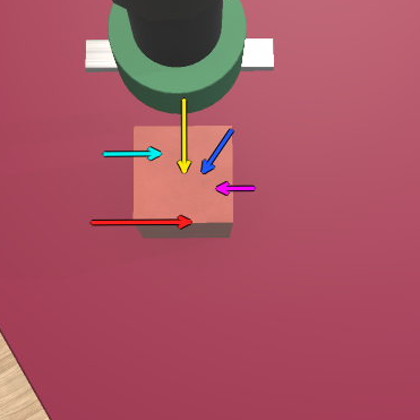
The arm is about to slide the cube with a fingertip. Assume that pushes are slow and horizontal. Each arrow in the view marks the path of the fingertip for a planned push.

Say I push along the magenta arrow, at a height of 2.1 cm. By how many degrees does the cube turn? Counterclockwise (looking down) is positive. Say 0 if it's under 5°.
0
